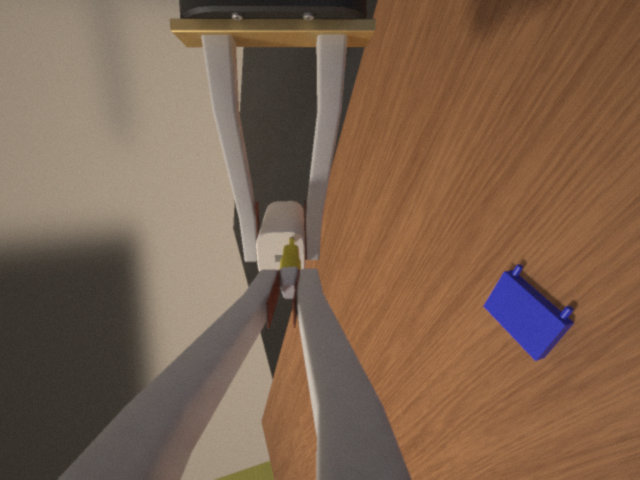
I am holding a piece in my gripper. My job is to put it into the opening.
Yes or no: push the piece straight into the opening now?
Yes. It's lined up and straight, so guide it straight in.
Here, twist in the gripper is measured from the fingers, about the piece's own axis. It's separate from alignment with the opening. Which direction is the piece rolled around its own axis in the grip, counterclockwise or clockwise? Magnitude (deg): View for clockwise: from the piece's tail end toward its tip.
Can't tell exactly from this view: probably between 10.0 degrees clockwise and 21.0 degrees counterclockwise. A closer look or another angle would help.
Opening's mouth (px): [291, 241]
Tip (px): [291, 241]
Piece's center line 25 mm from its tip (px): [290, 260]
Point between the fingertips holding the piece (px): [289, 279]
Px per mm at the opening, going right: 1.9
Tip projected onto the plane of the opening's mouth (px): [291, 241]
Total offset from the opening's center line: 0.0000 m
